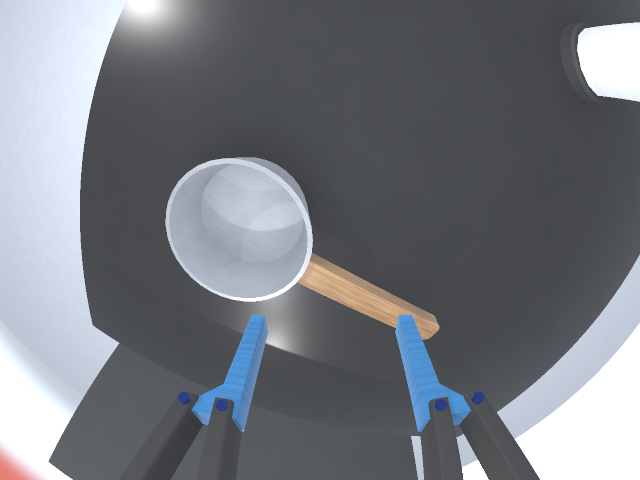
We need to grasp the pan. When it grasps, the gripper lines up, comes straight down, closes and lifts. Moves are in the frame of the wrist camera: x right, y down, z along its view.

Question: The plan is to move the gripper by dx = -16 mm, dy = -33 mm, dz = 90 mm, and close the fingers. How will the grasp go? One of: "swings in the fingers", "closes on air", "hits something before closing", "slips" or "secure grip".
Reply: swings in the fingers

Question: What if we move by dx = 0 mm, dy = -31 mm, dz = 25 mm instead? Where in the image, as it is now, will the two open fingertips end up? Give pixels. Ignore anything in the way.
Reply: [273, 258] and [386, 257]

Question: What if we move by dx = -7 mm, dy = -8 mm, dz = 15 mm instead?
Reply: [258, 301] and [376, 301]
